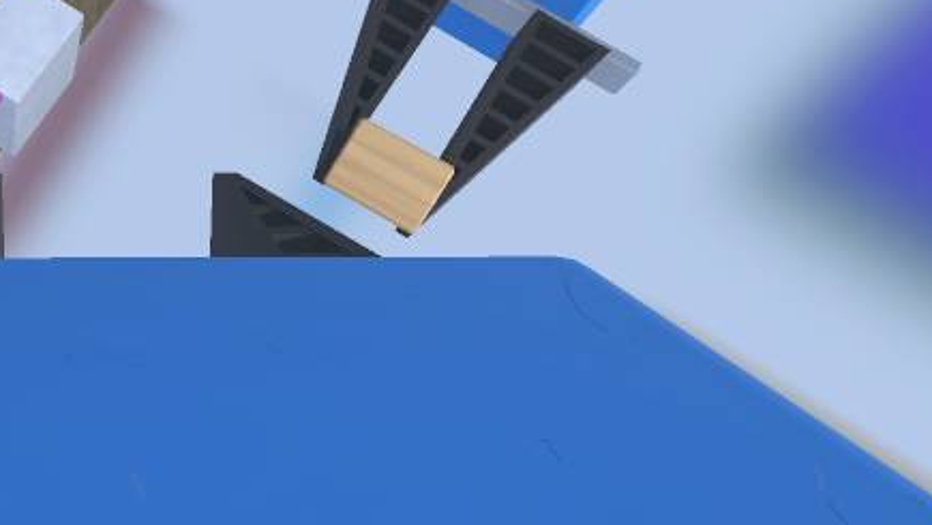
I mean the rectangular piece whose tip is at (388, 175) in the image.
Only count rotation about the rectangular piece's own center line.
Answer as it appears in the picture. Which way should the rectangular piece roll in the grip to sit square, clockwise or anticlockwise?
clockwise
